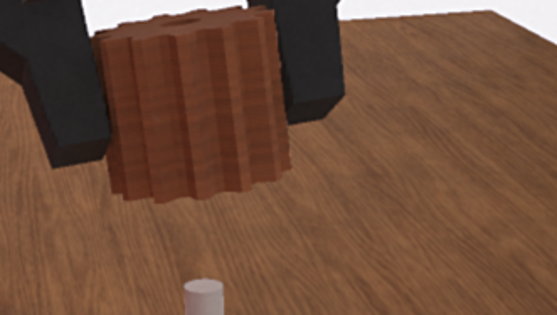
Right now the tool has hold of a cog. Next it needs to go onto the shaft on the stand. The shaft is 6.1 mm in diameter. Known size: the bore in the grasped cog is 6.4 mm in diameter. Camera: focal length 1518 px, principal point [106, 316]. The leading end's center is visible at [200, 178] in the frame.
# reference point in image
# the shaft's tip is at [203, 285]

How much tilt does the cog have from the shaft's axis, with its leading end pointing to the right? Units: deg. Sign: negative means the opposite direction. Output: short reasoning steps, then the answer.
Leading end at [200, 178]
20 mm back along its center line: [183, 48]
If it were straight, that would be at [197, 49]
The difference has a component of 13.3 px to the left
At about 6.71 px/mm, that's 13.3 / 6.71 = 2.0 mm
Its back end leans asin(2.0 / 20) = 6° that way, so its leading end points to the right
Final answer: 6
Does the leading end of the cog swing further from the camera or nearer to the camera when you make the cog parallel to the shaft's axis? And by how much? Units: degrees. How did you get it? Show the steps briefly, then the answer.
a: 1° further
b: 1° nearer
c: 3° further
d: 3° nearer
Leading end at [200, 178]
20 mm back along its center line: [183, 48]
If it were straight, that would be at [197, 49]
The difference has a component of 1.6 px further from the camera
At about 1.38 px/mm, that's 1.6 / 1.38 = 1.2 mm
Its back end leans asin(1.2 / 20) = 3° that way, so its leading end points nearer to the camera
Final answer: c
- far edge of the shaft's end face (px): [203, 279]
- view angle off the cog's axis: 77°
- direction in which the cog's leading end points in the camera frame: [0.15, 0.94, 0.30]
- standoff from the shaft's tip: 17.0 mm
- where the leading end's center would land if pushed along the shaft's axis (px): [203, 282]
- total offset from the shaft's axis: 1.6 mm
